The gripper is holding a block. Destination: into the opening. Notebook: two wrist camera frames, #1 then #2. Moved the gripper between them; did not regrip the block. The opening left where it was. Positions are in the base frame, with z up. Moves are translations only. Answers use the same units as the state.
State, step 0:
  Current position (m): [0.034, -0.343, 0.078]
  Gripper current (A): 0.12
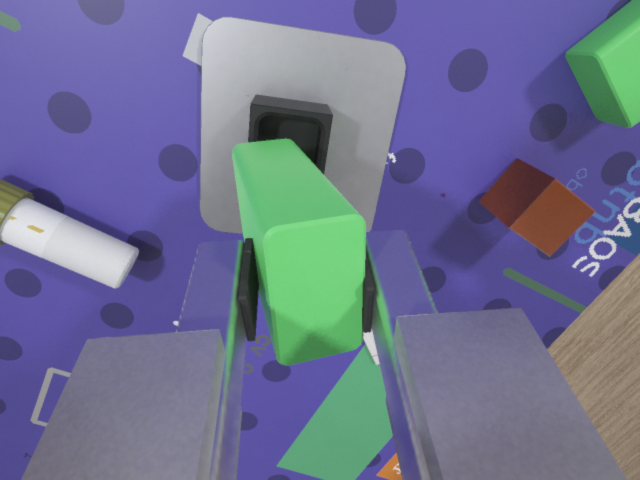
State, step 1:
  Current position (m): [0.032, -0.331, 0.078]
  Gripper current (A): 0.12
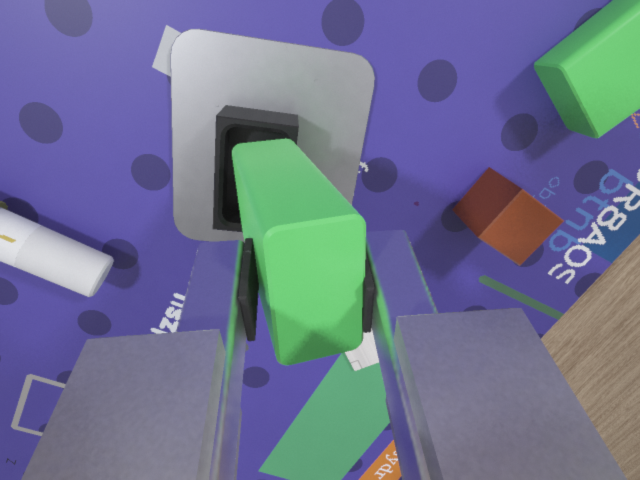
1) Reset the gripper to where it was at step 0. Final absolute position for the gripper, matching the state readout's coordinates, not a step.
[0.034, -0.343, 0.078]
